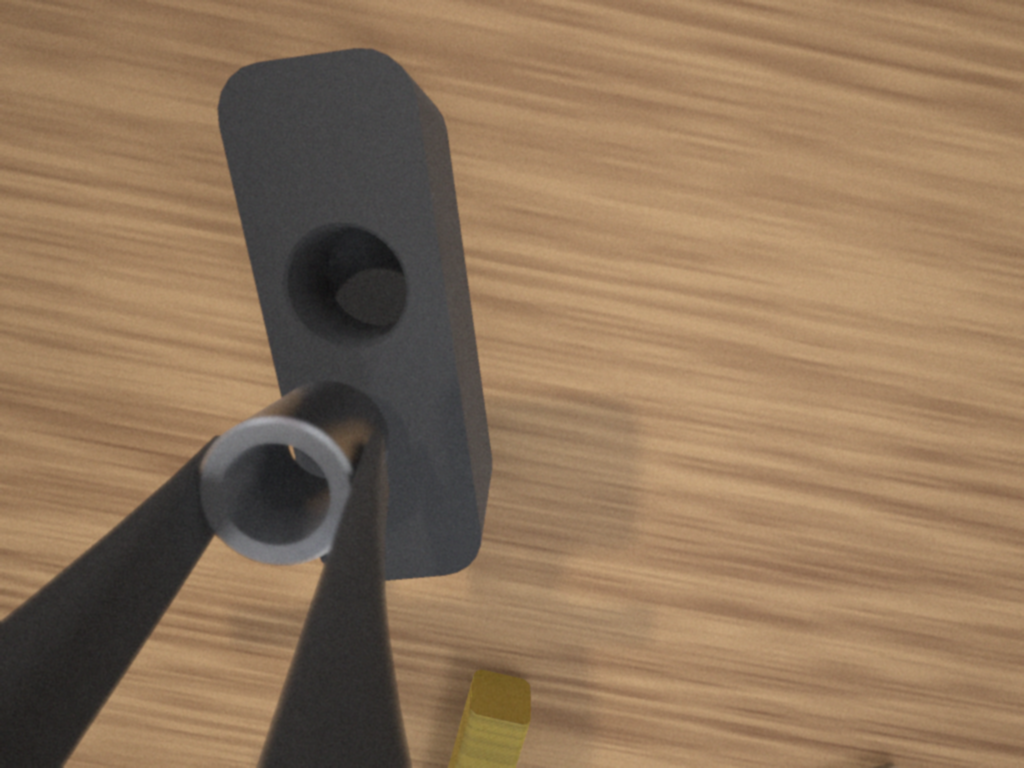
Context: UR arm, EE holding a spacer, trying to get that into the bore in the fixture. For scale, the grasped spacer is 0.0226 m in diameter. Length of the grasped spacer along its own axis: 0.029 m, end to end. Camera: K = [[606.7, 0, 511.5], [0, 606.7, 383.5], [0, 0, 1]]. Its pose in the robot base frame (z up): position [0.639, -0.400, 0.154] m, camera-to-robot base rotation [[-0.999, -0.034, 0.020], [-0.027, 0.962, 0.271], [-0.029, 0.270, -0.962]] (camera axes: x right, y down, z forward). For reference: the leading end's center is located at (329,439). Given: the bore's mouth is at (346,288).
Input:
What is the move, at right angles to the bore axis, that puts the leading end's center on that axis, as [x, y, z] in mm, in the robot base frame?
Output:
[0.4, -26.4, 0.0]
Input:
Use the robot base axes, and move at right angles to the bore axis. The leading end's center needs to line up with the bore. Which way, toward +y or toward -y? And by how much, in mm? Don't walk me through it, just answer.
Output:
26.4 mm -y
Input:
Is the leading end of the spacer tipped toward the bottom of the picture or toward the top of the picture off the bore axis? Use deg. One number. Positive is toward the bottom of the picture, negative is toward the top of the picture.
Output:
4.9
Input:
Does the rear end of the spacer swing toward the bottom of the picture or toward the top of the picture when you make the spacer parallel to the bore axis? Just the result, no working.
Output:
down
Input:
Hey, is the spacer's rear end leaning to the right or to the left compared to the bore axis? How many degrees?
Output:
3.4 deg right
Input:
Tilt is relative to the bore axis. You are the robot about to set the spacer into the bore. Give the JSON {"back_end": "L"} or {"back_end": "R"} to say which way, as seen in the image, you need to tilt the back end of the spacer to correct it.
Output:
{"back_end": "L"}
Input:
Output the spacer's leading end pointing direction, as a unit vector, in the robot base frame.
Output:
[0.06, 0.09, -0.99]
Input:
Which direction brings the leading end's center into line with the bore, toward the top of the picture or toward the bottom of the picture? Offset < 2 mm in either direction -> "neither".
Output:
up
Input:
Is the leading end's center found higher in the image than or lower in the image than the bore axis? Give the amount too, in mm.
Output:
26.4 mm lower
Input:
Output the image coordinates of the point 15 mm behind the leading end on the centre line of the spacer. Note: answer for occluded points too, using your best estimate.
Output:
(305,464)
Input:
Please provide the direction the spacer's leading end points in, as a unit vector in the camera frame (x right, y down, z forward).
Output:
[-0.03, -0.19, 0.98]
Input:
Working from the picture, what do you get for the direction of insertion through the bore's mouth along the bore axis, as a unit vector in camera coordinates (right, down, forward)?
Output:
[0.03, -0.27, 0.96]
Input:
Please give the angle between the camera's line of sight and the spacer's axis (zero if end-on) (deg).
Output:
21.7
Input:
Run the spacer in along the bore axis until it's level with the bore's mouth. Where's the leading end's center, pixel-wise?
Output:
(353,412)
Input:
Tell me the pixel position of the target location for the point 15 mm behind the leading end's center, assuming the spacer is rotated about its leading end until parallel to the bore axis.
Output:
(300,472)
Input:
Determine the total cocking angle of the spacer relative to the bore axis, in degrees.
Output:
5.9
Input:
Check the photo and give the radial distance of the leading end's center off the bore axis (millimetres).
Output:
26.4
